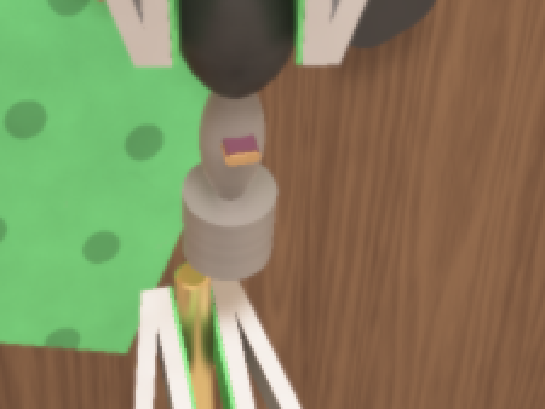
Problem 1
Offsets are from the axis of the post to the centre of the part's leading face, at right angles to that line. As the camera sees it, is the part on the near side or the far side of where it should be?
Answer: the near side

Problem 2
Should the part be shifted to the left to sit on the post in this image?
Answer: Yes

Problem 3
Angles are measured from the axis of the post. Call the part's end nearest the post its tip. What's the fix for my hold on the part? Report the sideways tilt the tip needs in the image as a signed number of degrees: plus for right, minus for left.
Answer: 2°

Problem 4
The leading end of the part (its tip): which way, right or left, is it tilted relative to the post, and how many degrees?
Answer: Left, 2°
